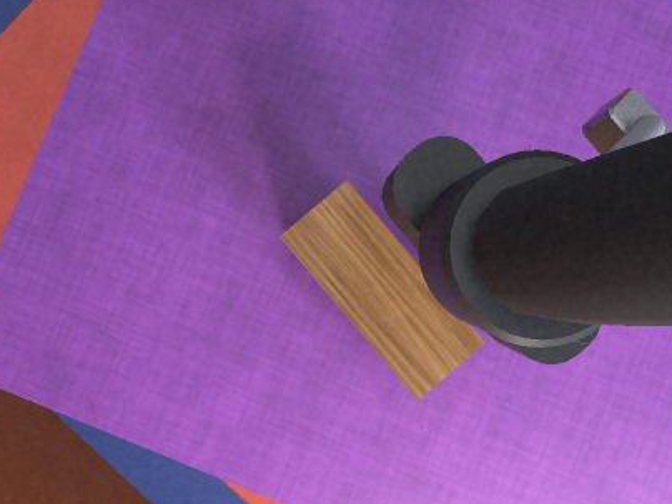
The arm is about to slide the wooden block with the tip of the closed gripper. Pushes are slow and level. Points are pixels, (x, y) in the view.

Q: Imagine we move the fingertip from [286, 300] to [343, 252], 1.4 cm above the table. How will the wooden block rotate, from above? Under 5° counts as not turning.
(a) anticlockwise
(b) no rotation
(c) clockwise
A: c
